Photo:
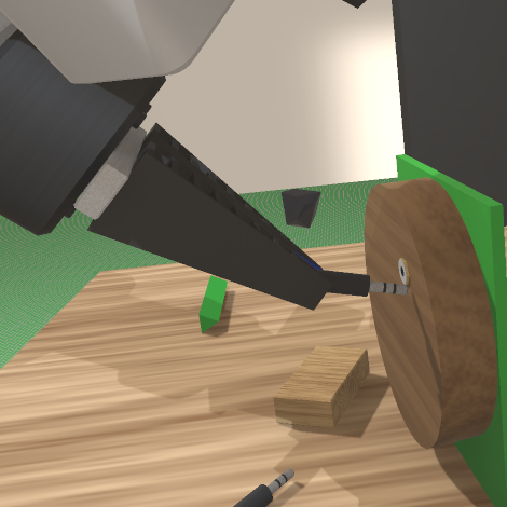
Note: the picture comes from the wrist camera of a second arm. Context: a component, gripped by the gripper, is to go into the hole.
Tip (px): (407,290)
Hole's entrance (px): (402,271)
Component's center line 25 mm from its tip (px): (335,282)
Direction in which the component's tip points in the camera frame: [0.97, 0.14, 0.22]
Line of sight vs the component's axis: 75°
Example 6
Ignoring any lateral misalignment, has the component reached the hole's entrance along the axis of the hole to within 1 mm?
Yes
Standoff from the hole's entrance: 0 mm
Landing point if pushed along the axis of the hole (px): (408,289)
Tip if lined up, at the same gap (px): (401,271)
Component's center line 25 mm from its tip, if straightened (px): (336,303)
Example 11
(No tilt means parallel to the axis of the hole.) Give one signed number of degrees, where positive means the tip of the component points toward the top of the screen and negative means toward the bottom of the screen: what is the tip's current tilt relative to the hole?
-16
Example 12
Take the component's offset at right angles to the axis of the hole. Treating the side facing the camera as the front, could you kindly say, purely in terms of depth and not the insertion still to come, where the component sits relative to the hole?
In front of it
